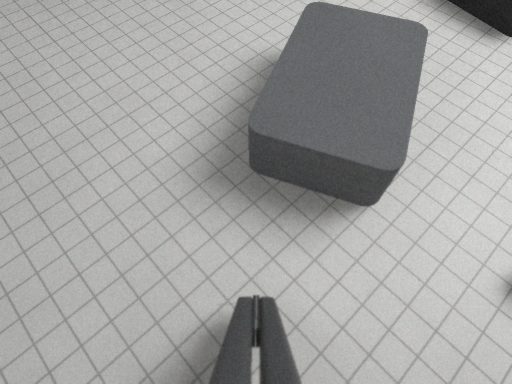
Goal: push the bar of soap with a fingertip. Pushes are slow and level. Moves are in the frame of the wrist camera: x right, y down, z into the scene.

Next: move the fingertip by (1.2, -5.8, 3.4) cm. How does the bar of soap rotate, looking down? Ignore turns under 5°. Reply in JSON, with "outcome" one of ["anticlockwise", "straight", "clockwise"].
{"outcome": "clockwise"}

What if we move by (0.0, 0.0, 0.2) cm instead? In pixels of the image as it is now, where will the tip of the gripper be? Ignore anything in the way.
(256, 302)

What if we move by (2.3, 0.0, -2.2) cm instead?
(340, 332)

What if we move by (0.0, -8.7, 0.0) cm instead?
(256, 42)
